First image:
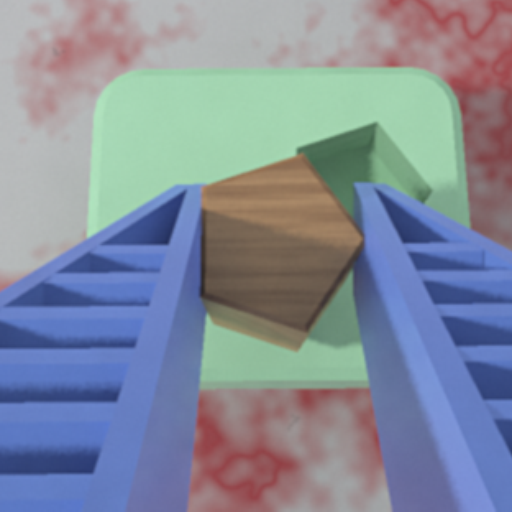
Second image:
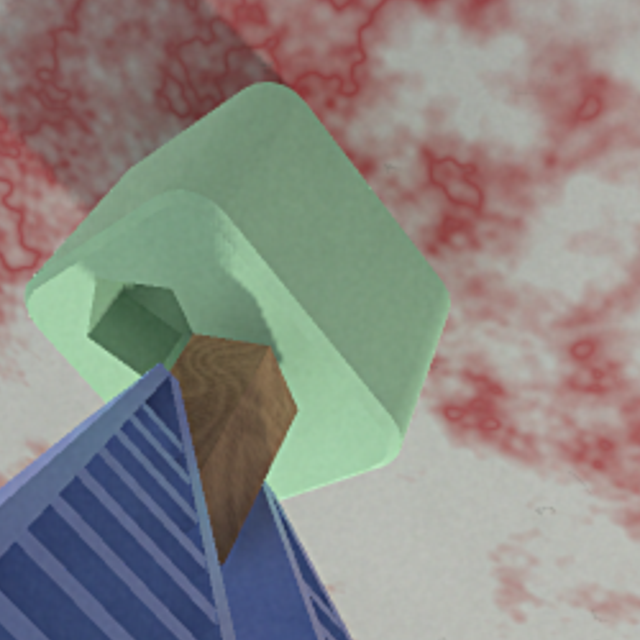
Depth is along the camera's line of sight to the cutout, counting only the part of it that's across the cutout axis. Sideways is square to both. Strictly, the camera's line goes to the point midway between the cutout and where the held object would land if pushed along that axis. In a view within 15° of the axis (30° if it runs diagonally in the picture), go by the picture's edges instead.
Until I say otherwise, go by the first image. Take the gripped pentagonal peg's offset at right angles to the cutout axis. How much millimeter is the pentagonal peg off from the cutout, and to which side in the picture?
12.4 mm to the left
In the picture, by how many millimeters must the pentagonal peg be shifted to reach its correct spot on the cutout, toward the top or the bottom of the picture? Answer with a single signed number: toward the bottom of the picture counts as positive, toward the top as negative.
-13.1 mm
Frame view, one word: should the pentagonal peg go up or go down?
up
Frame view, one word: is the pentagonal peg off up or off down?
down
